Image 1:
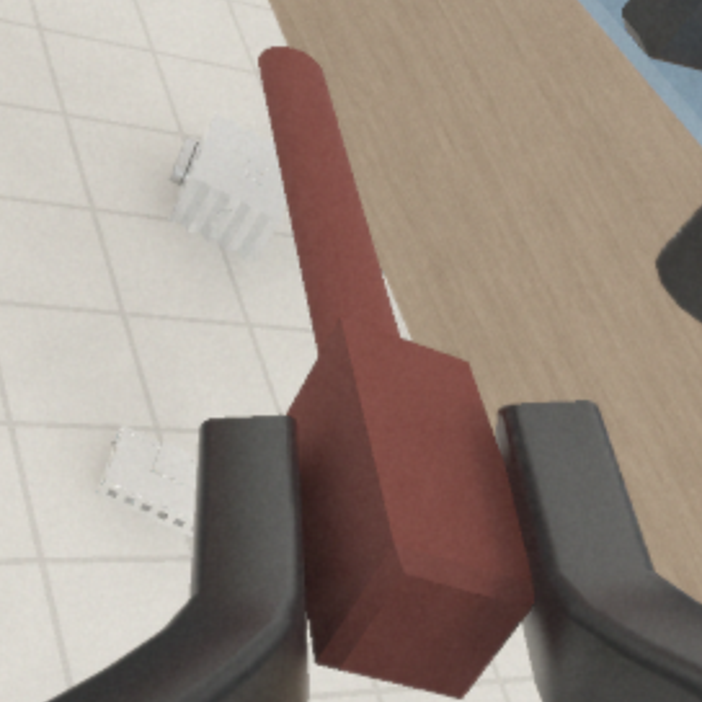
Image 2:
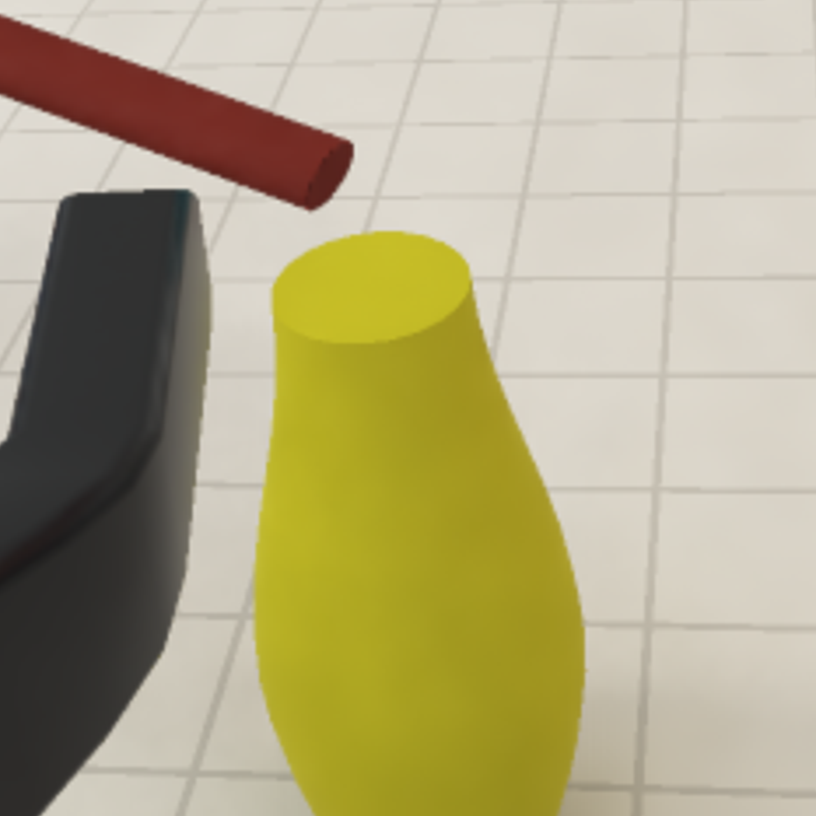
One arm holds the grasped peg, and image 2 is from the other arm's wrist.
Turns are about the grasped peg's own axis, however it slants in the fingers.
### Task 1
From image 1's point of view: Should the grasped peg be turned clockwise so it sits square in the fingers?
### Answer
No
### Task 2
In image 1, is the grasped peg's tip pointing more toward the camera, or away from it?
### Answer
Away
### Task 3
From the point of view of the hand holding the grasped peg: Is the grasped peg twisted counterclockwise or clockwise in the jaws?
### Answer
Clockwise
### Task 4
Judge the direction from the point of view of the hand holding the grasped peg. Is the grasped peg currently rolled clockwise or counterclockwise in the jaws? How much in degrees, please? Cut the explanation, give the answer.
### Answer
Clockwise, 28°
